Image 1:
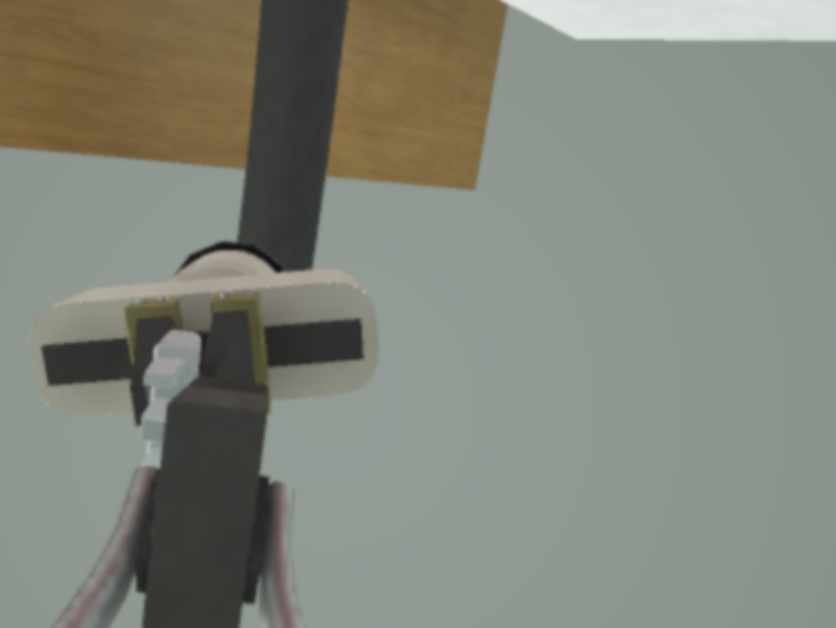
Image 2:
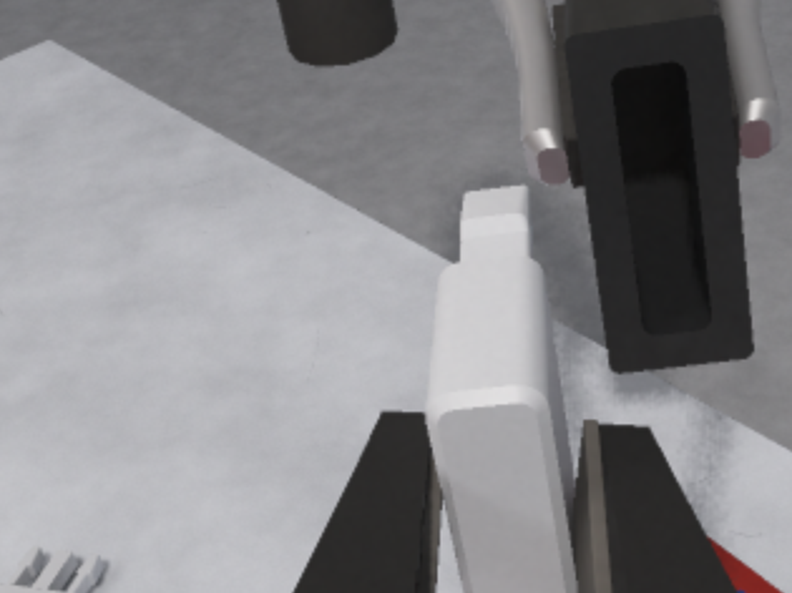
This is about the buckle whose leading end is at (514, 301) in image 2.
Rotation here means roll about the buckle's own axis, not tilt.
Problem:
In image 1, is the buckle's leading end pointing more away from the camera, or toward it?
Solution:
Toward

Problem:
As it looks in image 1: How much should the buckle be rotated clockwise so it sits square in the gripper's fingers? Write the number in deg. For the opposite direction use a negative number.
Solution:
-12

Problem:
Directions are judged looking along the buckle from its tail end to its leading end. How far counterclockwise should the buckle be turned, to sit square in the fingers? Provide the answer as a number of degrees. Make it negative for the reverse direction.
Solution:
-12

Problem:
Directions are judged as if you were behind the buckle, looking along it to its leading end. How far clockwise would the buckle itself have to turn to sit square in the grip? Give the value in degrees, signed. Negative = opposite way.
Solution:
12

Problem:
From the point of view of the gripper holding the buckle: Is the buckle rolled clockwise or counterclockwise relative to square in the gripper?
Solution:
Counterclockwise
